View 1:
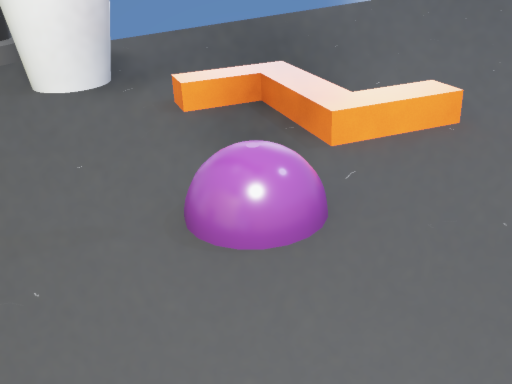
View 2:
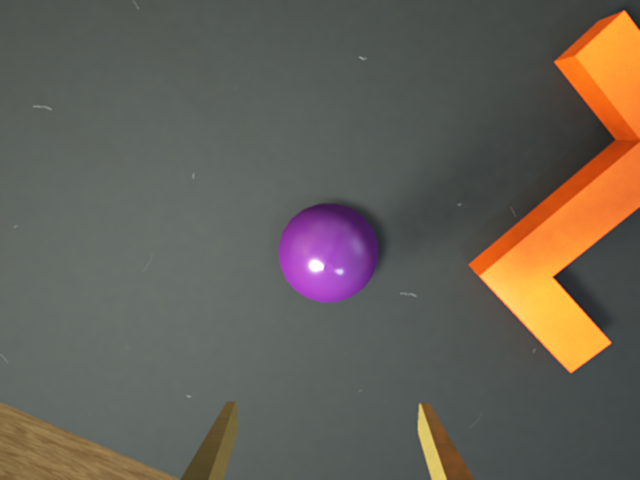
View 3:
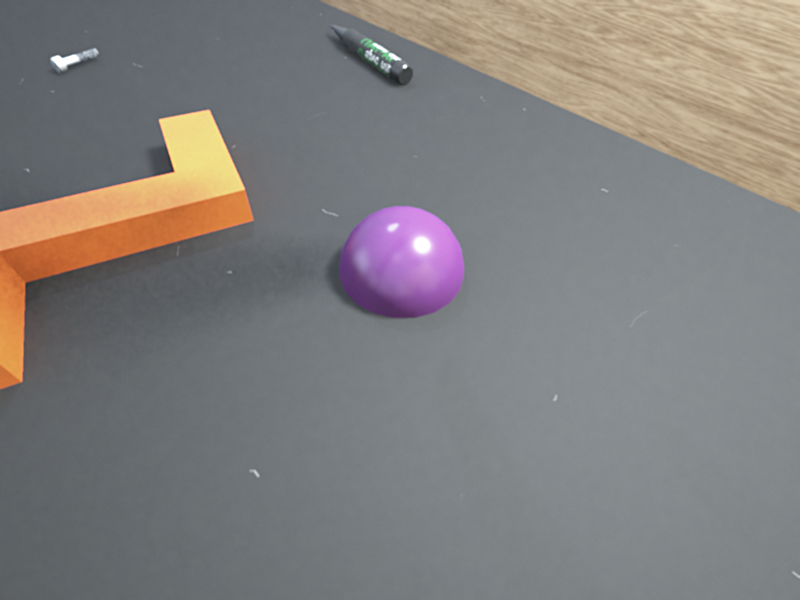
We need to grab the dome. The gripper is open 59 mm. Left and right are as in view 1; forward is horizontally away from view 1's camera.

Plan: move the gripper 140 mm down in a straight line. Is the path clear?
No
